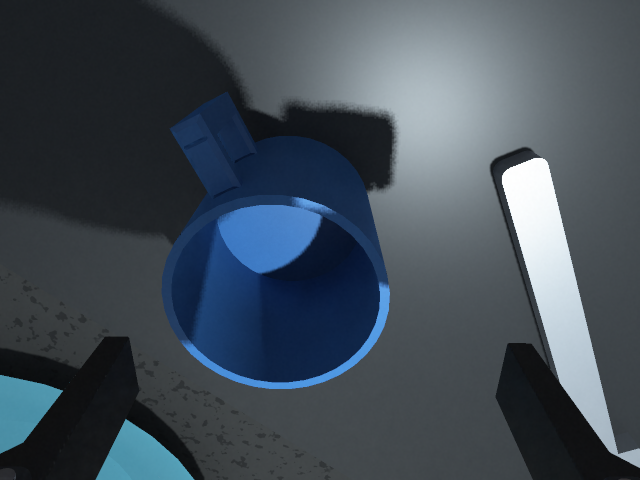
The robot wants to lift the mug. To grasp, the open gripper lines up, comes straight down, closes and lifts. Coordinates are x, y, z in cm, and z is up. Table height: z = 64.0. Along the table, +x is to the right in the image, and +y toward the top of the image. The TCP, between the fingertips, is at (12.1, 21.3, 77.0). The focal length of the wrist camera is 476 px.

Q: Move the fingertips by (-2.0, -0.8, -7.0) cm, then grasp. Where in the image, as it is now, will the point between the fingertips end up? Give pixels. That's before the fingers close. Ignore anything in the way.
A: (271, 269)

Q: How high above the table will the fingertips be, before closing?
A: 5.9 cm

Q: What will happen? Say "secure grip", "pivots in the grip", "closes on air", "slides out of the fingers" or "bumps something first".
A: secure grip

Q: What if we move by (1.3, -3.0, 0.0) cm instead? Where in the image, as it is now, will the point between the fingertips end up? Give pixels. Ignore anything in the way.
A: (360, 447)

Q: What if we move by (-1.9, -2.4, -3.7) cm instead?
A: (266, 350)

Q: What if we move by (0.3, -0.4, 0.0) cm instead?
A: (329, 379)
